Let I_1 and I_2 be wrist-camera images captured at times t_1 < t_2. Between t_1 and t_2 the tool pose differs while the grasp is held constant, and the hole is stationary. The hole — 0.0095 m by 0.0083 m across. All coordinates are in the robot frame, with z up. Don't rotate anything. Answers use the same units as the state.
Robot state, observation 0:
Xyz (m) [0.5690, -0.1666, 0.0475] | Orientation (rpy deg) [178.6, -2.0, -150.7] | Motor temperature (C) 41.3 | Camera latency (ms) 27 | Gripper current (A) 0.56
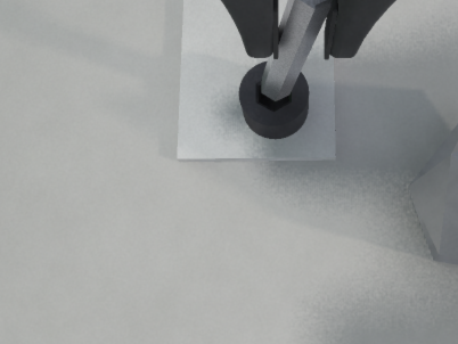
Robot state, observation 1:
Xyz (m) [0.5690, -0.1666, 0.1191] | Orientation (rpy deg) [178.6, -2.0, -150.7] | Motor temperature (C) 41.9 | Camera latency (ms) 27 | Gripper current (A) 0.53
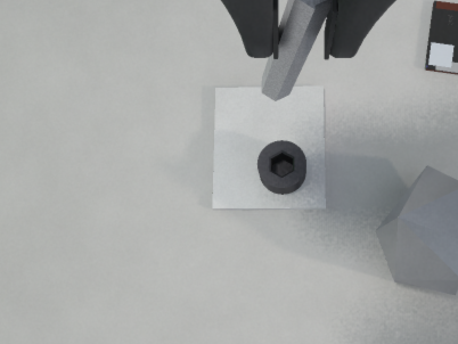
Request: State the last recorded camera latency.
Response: 27 ms

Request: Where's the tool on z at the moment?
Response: 0.1191 m
